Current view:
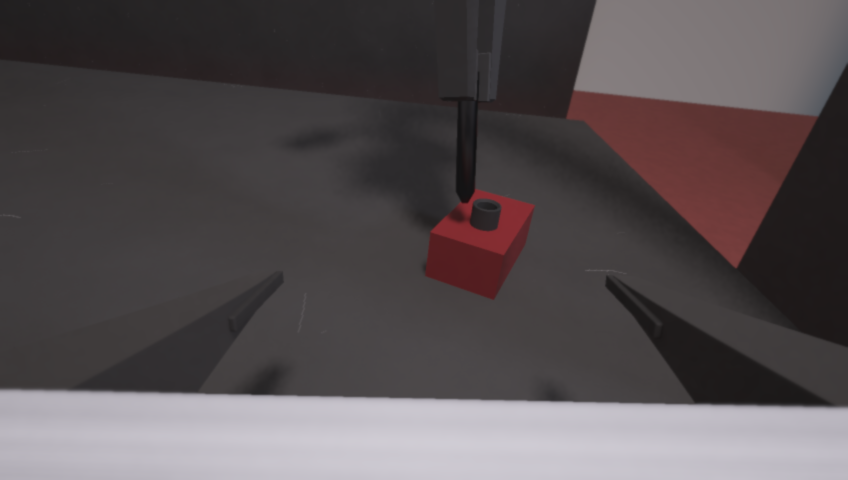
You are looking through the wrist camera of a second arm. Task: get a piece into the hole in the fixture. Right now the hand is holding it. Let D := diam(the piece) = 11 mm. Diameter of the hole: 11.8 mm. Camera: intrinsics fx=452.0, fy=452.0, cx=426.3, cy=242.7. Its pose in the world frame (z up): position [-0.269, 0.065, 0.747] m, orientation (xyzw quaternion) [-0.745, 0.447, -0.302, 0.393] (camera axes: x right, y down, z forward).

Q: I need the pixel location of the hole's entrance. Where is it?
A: (487, 204)

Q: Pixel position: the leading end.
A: (464, 203)

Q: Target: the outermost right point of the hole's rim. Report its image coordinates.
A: (497, 206)

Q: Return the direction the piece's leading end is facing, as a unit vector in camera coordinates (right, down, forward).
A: [-0.01, 0.97, 0.25]

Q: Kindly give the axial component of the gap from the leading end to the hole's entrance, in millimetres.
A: 2.1 mm

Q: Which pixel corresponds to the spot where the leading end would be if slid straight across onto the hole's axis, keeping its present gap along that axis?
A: (488, 201)

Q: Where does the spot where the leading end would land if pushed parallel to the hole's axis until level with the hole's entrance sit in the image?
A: (464, 206)

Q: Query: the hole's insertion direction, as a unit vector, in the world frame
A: [0.00, 0.00, -1.00]

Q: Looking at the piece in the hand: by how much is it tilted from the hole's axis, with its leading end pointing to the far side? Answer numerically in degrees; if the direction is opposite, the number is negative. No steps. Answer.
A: -15

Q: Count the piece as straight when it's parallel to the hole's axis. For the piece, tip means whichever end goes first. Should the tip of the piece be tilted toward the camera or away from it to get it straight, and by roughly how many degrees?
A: Away from the camera, 15°

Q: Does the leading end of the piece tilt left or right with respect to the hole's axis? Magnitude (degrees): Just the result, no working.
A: right, 7°

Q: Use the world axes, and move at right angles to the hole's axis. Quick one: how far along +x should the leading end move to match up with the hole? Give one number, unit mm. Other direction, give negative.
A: 10.7

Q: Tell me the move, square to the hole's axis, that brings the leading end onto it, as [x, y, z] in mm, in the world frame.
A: [10.7, -10.2, 0.0]

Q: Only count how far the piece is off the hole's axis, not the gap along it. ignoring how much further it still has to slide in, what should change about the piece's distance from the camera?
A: make it farther

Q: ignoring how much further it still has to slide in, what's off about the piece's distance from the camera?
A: it's too close

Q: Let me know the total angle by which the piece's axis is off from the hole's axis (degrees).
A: 17°
